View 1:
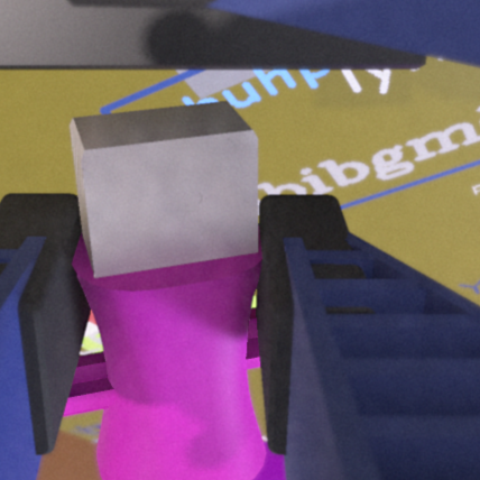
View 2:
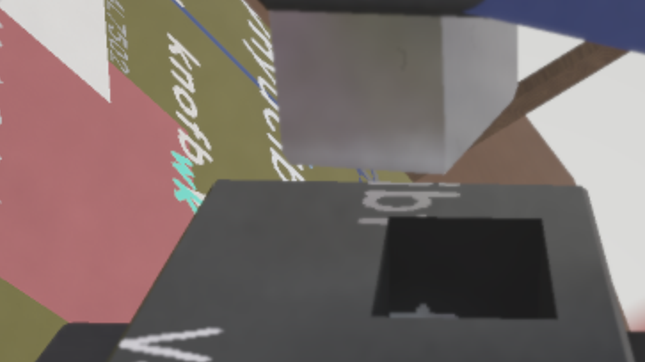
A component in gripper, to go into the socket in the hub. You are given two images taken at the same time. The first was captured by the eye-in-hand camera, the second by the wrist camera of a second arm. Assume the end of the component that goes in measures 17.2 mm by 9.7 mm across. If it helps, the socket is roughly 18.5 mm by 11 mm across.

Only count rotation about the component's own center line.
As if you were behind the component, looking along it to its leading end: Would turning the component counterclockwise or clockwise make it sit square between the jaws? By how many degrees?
Counterclockwise, 15°
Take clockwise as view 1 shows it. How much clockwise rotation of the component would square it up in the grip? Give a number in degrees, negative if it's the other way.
15
